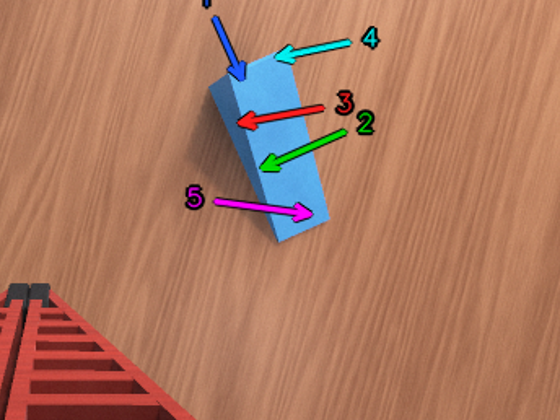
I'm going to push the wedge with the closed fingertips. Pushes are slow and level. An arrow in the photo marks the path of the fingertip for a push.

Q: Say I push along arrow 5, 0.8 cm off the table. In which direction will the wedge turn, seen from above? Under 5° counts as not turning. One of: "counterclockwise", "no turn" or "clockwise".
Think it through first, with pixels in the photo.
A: The push goes from [216, 201] to [309, 214].
In the photo, it goes mostly right.
The center of mass is at [266, 127]. Projected to the push's height, it's at [261, 128].
The push's line passes below the center of mass.
Pushing right, below the center of mass, turns it counterclockwise.
Answer: counterclockwise
